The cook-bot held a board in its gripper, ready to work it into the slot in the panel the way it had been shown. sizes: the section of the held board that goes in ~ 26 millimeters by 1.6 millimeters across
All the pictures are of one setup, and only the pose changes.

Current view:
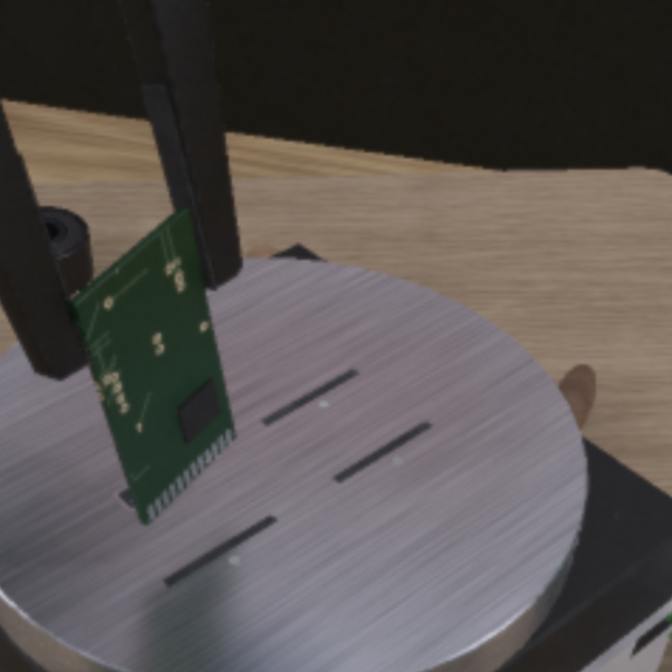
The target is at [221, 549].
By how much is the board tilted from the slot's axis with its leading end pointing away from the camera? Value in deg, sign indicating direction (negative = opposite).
3
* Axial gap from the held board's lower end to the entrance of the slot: 12 mm

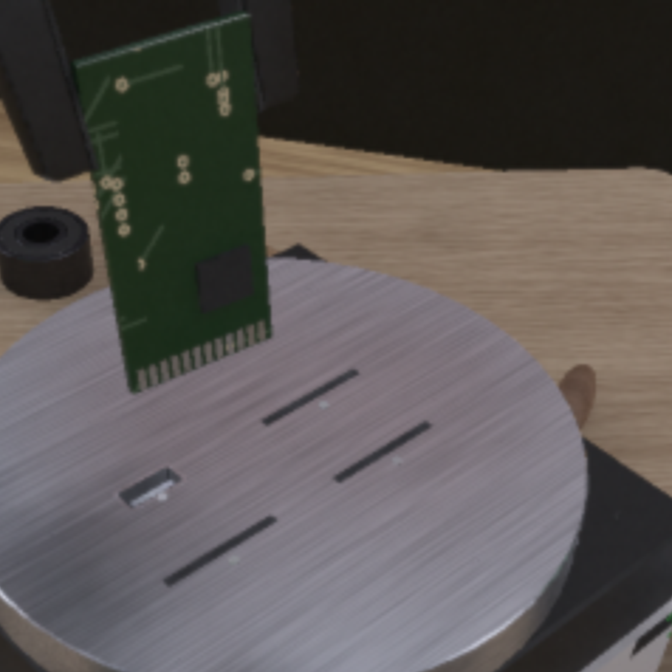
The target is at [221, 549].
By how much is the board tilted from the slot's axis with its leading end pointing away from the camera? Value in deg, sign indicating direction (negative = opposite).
-4
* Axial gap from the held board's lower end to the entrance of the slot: 45 mm

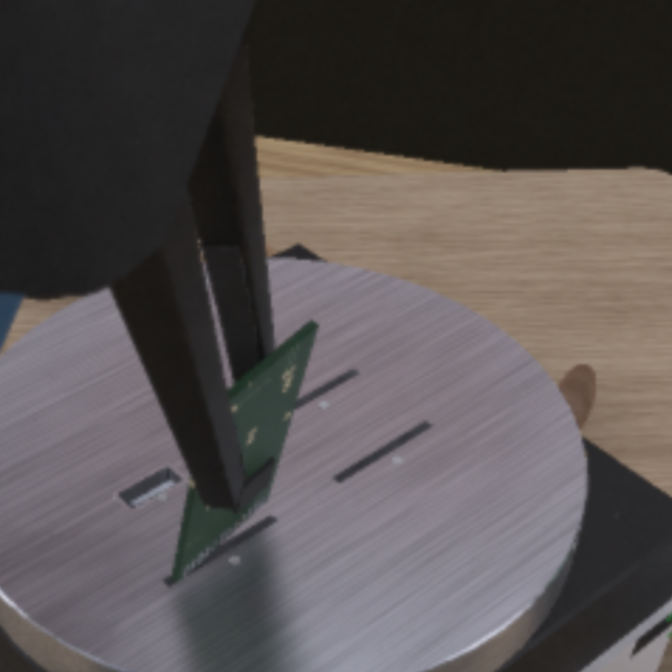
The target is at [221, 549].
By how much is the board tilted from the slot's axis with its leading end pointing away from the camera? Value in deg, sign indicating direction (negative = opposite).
13
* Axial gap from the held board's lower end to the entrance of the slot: 3 mm

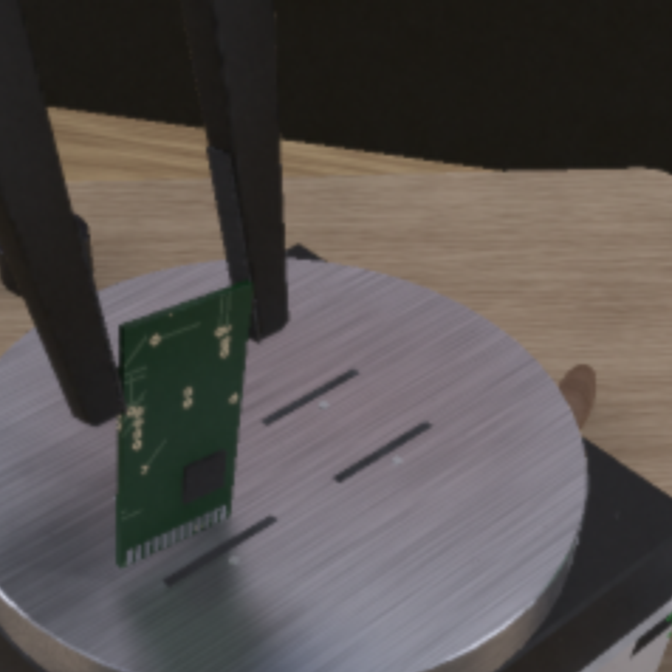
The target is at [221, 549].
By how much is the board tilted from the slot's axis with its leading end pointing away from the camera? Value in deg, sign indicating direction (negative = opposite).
-4
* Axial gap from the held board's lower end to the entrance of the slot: 2 mm

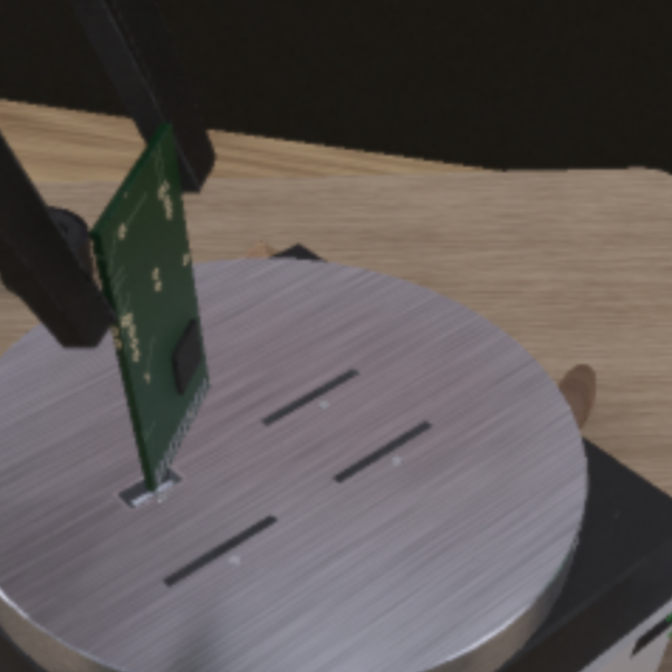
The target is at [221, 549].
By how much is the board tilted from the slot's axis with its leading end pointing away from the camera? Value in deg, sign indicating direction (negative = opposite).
3
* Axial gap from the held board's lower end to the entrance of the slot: 28 mm

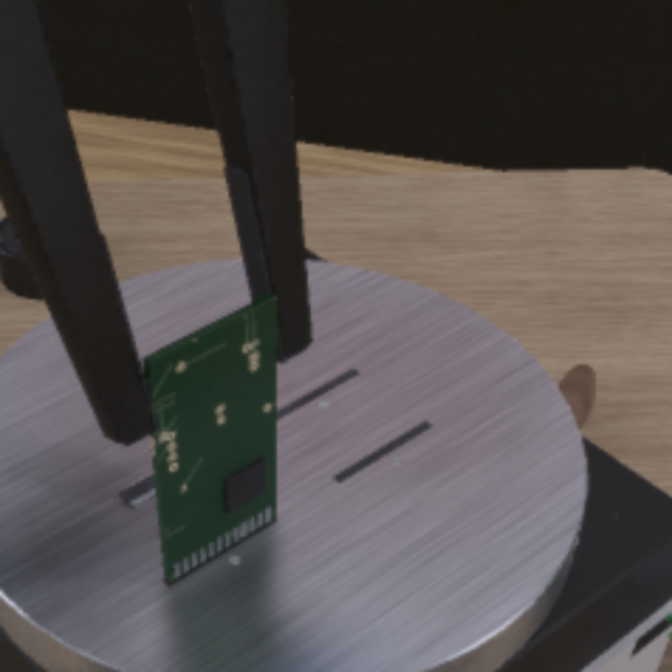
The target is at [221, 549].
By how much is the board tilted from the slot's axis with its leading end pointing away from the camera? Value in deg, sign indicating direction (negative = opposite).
0
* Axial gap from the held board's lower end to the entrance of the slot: 1 mm

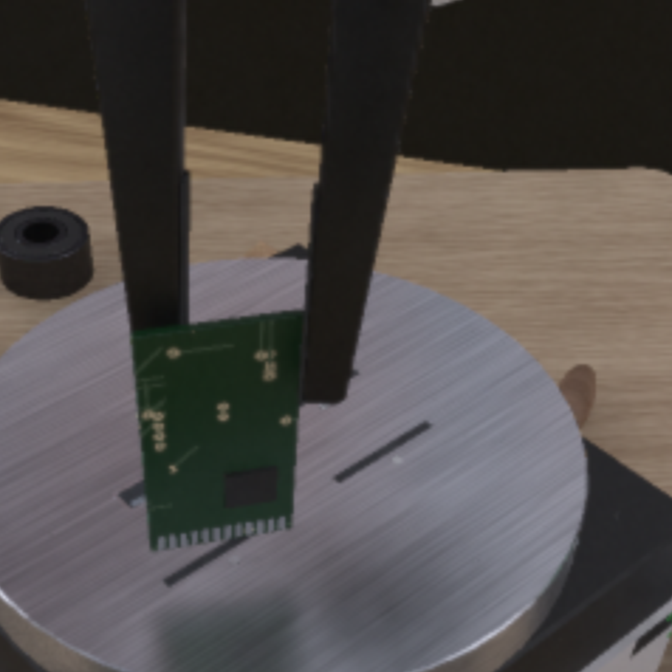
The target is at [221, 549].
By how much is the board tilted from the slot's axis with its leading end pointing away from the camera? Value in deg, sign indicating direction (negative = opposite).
5
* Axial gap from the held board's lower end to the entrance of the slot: 9 mm

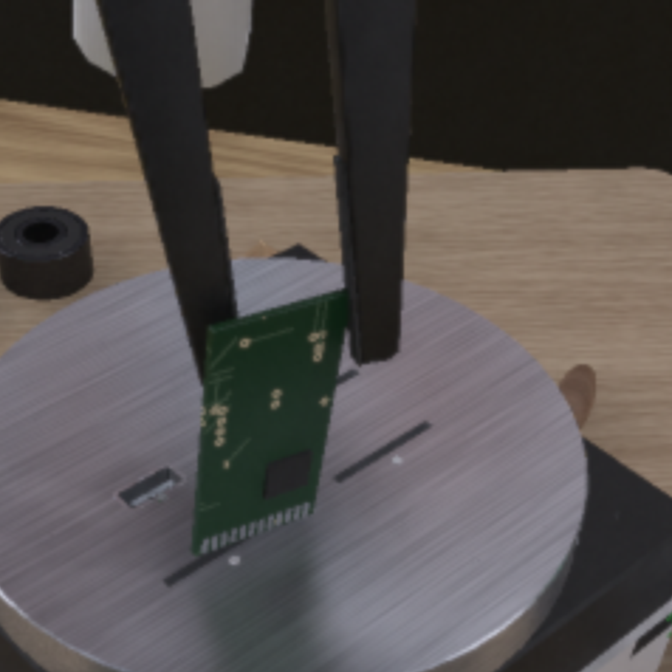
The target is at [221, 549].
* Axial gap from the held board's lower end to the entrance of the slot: 3 mm
